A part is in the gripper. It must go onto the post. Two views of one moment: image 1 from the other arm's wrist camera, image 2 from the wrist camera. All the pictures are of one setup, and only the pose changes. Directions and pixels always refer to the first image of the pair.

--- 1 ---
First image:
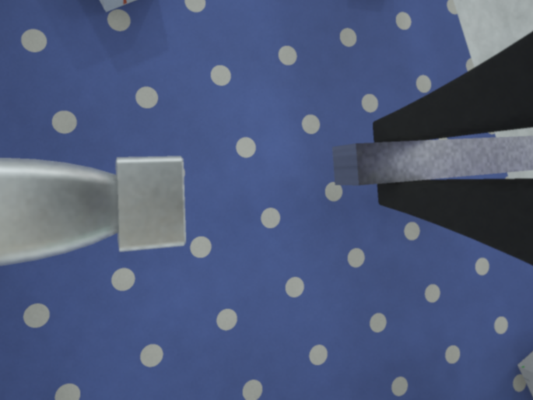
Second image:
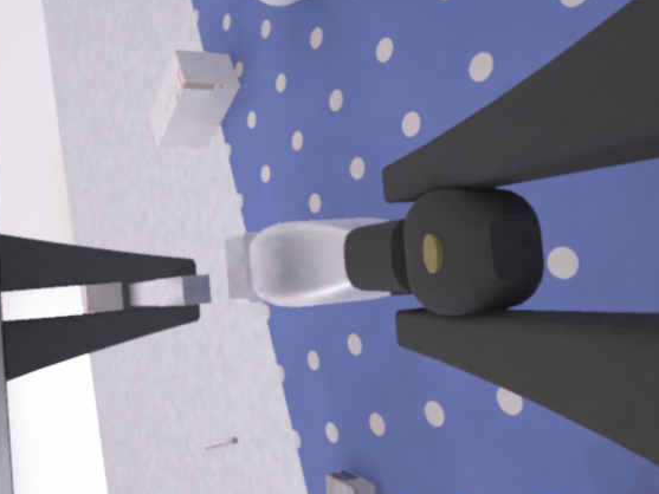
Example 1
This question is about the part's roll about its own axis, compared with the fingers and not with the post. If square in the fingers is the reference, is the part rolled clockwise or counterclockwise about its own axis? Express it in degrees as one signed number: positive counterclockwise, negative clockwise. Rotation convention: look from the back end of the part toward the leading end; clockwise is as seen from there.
0

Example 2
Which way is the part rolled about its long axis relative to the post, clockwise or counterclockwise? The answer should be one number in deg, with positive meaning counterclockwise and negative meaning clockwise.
0

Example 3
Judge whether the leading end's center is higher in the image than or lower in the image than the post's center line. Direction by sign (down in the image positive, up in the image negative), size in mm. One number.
+3.6

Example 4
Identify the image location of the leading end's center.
[177, 198]

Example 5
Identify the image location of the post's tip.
[344, 165]

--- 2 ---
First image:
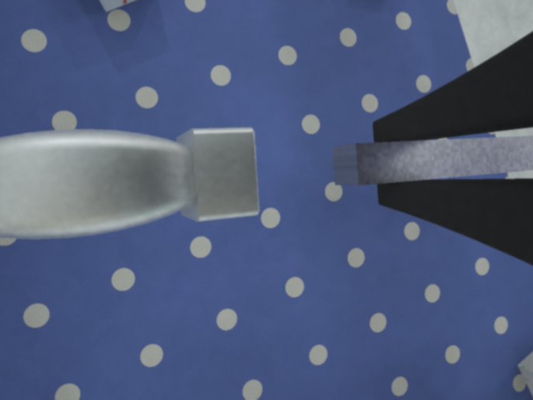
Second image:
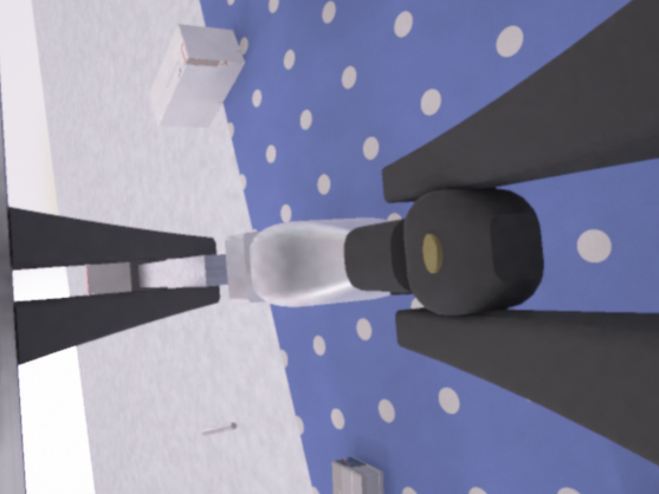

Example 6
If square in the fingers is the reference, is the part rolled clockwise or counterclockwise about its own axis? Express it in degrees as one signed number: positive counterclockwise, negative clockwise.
0

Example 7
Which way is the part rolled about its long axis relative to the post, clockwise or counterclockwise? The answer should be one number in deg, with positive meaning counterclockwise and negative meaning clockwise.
0

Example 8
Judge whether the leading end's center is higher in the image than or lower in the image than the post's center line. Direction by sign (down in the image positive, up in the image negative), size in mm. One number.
0.0

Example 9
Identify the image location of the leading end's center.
[242, 171]

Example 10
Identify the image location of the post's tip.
[344, 165]

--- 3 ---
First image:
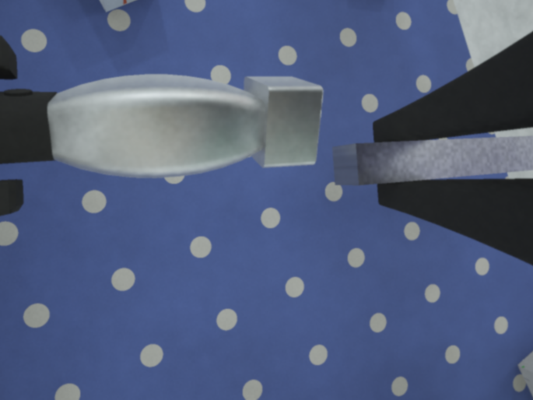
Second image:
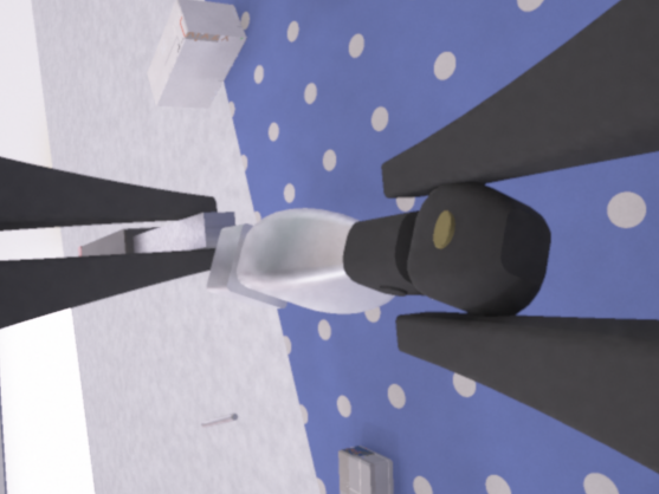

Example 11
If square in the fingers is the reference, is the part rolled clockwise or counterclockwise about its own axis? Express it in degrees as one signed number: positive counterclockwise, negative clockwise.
-21

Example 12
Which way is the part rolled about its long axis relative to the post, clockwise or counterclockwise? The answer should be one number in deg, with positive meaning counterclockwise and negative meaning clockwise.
-21

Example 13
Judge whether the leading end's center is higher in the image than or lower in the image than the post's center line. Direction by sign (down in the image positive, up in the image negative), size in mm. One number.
-8.6

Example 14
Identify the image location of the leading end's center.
[303, 118]

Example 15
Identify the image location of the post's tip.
[344, 165]
